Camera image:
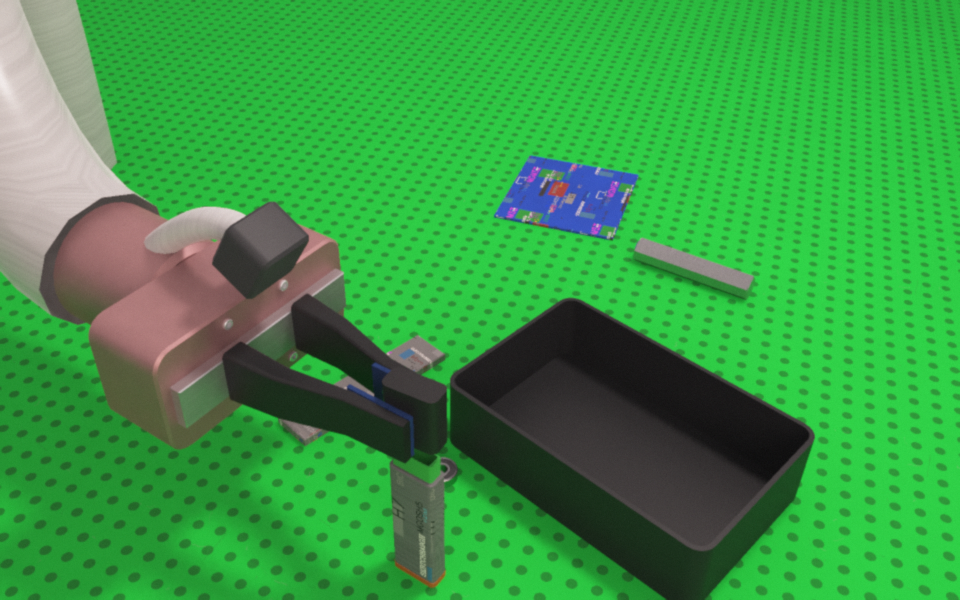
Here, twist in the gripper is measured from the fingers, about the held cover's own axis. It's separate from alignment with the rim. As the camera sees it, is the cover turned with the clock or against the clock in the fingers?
against

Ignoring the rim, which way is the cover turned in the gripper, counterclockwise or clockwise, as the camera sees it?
It's turned counterclockwise in the gripper.

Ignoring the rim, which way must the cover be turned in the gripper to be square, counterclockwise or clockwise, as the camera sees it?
It must be turned clockwise in the gripper.

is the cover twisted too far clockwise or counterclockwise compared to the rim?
counterclockwise
